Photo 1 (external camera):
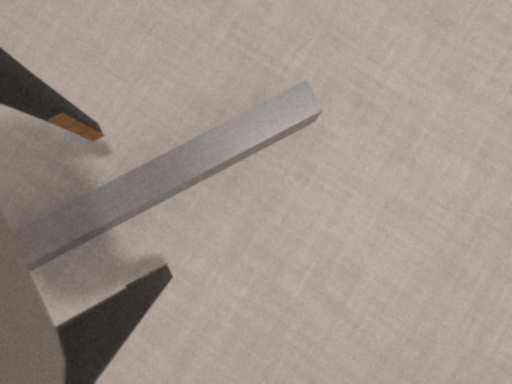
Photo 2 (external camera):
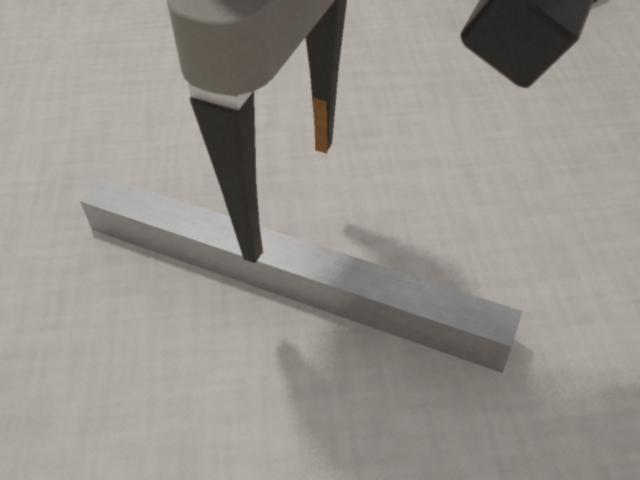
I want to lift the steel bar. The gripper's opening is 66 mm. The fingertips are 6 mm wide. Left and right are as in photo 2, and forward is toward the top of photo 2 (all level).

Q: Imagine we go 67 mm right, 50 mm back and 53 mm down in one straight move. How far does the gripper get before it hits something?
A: About 87 mm
